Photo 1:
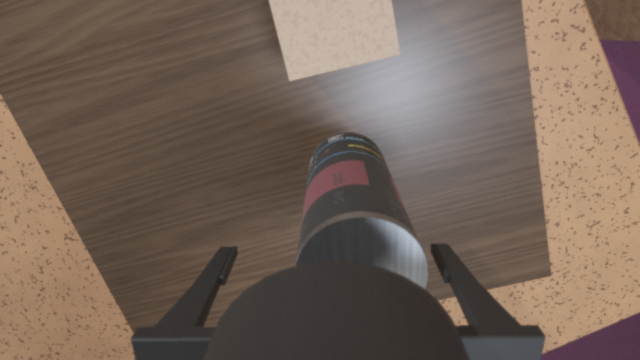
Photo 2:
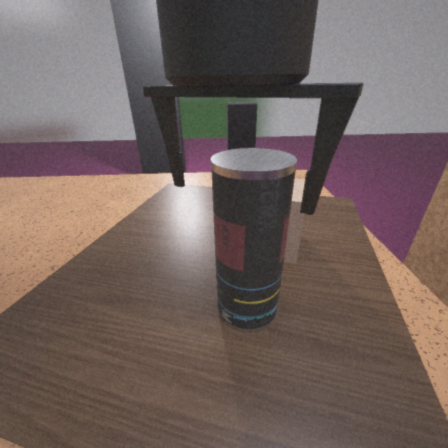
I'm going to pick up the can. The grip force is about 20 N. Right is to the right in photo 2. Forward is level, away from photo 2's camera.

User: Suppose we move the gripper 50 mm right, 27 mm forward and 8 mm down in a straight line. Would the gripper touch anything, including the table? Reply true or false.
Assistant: false
